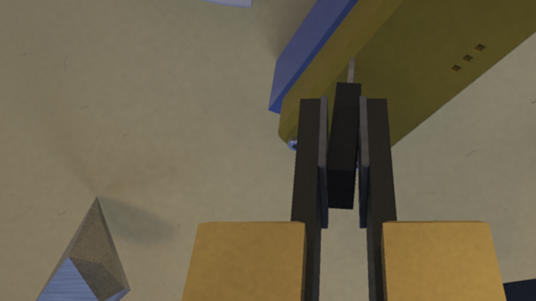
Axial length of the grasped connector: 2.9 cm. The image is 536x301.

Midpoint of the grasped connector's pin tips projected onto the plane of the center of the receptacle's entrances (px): (352, 69)
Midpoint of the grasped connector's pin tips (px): (352, 72)

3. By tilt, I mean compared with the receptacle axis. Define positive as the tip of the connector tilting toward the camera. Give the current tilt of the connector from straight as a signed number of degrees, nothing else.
-9

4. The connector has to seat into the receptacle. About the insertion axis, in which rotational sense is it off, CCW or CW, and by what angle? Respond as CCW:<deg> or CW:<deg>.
CCW:29

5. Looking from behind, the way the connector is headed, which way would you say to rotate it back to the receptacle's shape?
Clockwise.
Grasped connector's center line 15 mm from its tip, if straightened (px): (348, 134)
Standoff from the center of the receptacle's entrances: 0.8 mm

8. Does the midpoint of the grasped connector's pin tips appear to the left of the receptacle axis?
Yes

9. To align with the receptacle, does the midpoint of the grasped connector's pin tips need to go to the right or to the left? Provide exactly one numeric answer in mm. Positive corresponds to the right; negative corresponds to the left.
22.6
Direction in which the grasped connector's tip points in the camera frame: [0.08, -0.76, 0.65]
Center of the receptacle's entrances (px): (467, 59)
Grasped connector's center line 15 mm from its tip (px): (346, 126)

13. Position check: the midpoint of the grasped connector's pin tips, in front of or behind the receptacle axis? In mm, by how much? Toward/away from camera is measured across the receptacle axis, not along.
2.3 mm behind

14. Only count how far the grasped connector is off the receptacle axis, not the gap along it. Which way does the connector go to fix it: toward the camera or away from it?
Toward the camera, 2.3 mm.
